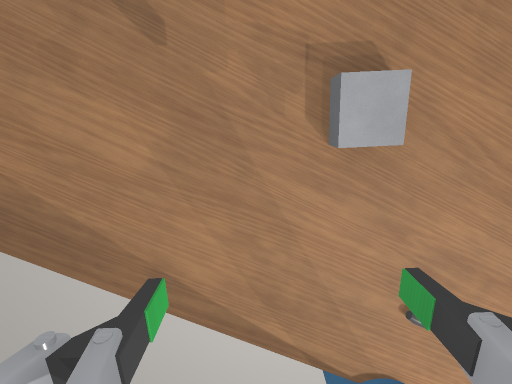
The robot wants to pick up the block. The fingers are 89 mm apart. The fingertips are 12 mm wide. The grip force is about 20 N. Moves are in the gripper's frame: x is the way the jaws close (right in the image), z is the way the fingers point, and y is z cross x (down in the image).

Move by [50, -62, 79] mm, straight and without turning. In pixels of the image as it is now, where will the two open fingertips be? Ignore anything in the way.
[277, 117] and [421, 112]

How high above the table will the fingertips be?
39 mm

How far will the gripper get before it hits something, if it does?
All the way
